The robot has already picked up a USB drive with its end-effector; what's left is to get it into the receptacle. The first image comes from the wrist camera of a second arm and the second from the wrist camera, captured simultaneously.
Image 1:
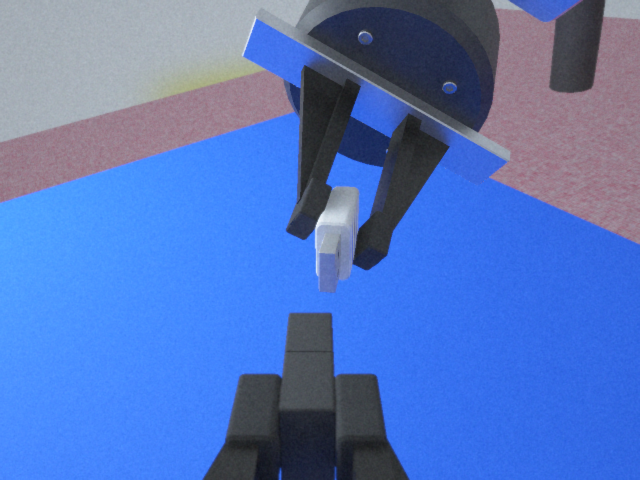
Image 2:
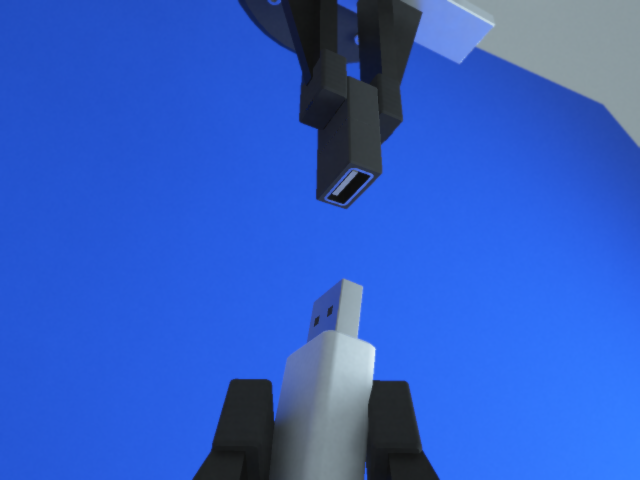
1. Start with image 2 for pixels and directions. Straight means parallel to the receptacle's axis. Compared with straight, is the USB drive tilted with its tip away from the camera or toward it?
It's tilted with its tip away from the camera.
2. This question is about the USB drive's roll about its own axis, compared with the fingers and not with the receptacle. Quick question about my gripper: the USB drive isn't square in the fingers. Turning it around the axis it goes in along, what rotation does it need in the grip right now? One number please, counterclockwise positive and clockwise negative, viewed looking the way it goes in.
29°
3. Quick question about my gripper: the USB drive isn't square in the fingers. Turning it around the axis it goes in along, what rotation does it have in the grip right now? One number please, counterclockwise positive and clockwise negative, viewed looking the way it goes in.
-29°
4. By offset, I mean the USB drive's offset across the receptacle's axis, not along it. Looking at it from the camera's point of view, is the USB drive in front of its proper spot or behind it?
front
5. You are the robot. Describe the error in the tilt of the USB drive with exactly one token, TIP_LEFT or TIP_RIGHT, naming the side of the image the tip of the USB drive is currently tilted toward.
TIP_RIGHT
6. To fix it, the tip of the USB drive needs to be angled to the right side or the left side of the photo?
It needs to be angled to the left side.
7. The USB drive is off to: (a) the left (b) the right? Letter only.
a
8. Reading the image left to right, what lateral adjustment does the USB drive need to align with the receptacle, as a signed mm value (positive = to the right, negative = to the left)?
+2.4 mm
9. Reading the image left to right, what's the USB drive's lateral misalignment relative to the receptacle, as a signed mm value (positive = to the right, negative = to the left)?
-2.4 mm
